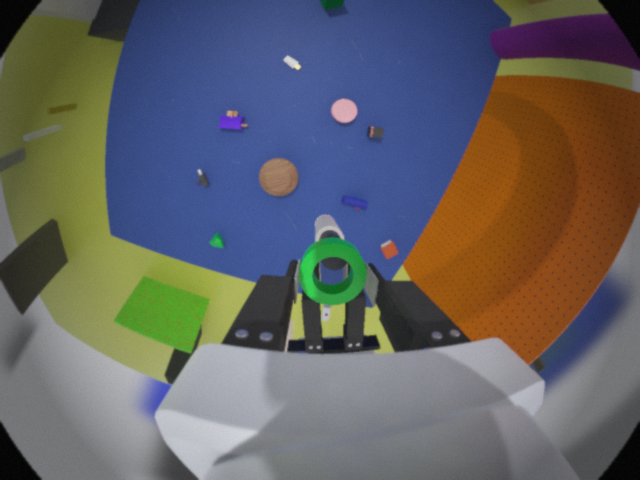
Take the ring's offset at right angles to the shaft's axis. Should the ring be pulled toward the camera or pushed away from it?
pulled
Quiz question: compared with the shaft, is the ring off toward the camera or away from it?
Away from it
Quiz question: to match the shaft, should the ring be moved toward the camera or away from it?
Toward it
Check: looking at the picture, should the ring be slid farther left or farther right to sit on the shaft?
Farther right
